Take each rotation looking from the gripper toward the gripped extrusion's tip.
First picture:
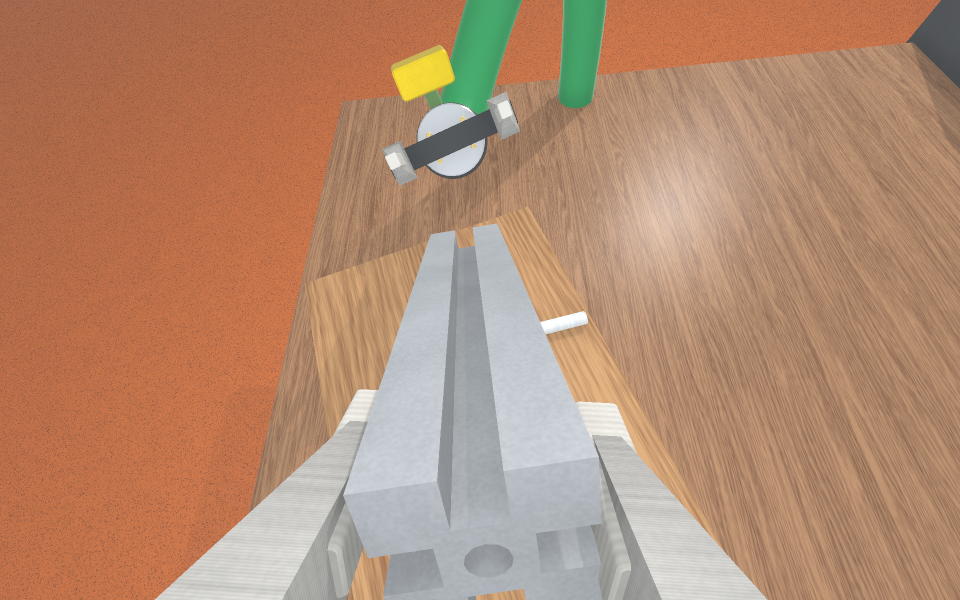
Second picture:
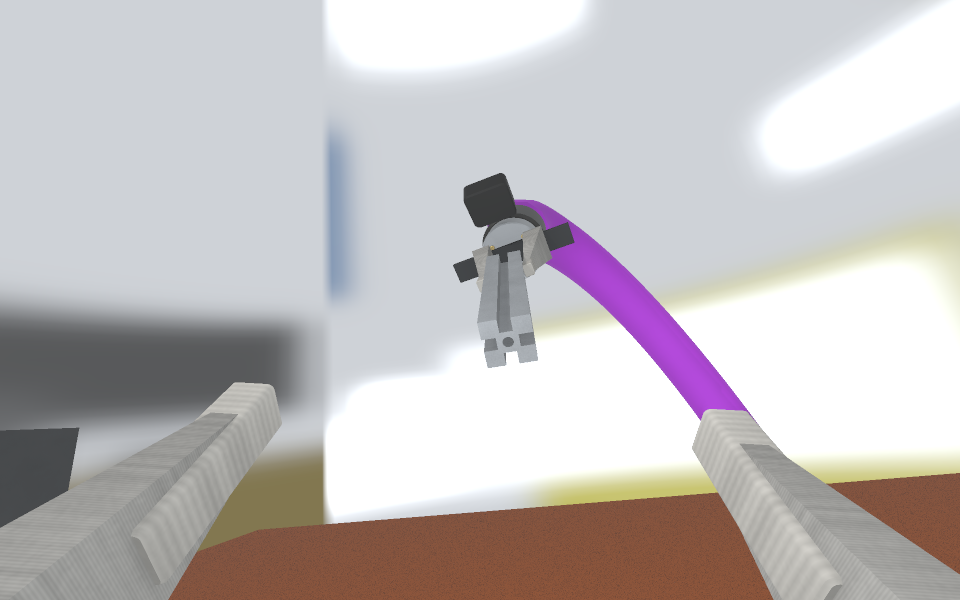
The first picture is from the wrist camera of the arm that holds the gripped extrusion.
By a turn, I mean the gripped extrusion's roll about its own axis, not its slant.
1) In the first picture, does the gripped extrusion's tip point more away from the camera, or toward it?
away
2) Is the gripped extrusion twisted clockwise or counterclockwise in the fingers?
counterclockwise
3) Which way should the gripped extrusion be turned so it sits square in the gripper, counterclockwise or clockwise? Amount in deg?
11° clockwise
